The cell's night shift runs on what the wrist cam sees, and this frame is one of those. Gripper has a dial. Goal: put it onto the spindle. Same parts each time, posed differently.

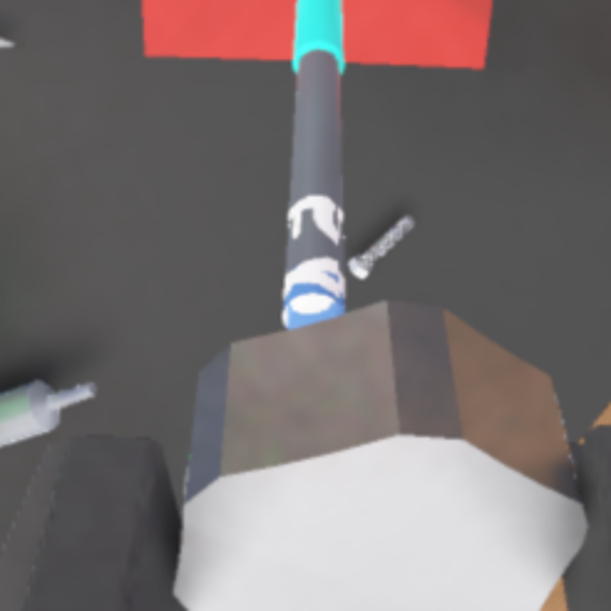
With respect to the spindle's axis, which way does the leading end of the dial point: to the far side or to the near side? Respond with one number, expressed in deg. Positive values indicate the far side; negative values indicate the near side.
0
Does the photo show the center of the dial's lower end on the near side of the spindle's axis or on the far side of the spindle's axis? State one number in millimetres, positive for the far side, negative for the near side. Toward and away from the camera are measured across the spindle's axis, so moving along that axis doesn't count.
-0.1
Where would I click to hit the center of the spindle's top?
[314, 322]
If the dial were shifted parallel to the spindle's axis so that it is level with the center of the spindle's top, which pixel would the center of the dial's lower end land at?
[364, 320]

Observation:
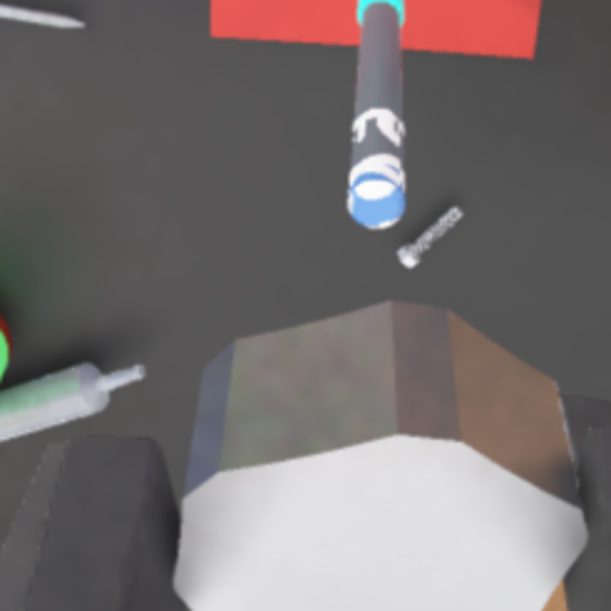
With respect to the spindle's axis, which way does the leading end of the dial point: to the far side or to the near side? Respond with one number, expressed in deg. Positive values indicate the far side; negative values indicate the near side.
-2
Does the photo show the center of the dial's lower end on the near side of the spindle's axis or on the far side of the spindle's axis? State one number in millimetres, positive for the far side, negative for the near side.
4.9
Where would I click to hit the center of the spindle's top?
[376, 207]
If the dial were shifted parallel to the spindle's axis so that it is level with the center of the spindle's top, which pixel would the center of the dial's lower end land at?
[379, 243]
